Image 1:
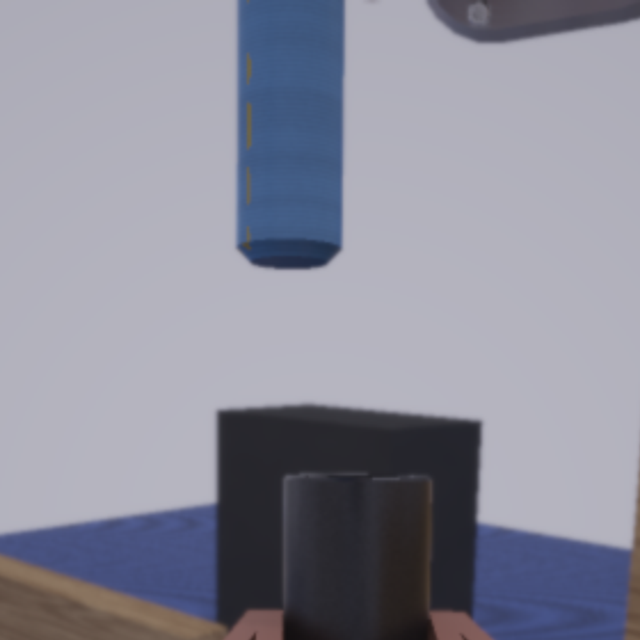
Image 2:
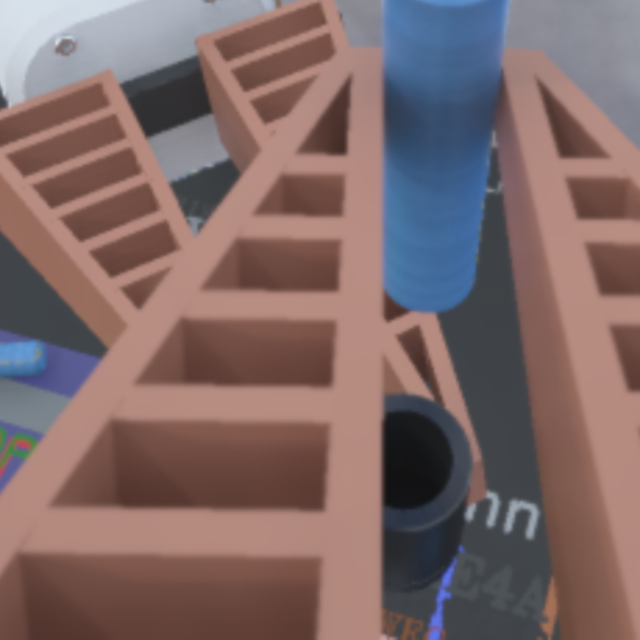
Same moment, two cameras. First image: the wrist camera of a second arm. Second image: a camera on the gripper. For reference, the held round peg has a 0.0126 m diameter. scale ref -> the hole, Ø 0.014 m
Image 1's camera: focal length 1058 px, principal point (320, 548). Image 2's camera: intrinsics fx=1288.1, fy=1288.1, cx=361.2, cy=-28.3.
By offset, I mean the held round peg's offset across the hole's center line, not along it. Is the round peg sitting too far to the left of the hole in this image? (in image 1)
Yes

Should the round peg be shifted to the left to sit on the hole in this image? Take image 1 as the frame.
No

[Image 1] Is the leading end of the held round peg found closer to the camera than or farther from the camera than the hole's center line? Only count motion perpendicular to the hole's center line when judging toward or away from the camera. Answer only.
closer

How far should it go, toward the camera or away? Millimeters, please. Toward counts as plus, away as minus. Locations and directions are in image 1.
-12.0 mm
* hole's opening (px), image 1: (357, 476)
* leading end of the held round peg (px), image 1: (289, 263)
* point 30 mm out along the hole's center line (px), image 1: (360, 243)
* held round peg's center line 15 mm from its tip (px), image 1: (290, 132)
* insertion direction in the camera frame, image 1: [-0.01, 1.00, 0.09]
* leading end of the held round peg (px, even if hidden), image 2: (426, 275)
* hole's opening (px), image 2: (403, 458)
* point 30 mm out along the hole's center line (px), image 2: (408, 364)
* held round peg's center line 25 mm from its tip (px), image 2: (434, 171)
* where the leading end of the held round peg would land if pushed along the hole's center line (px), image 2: (420, 359)
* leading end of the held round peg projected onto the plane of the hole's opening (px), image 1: (287, 478)
